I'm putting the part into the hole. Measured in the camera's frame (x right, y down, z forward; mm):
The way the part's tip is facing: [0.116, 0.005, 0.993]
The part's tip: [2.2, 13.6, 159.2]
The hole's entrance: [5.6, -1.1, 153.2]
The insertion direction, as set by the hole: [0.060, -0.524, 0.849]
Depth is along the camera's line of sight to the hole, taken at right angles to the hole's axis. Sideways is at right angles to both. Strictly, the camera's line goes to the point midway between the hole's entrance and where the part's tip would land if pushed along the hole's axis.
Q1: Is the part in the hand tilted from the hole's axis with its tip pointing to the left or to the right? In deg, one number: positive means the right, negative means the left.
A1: 5
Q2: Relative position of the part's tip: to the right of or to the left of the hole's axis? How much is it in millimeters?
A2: Left, 2.6 mm
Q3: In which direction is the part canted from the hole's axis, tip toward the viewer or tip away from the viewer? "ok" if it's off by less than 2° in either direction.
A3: Away
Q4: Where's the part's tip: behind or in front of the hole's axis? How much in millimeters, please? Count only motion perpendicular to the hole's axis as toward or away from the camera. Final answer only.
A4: Behind, 15.7 mm
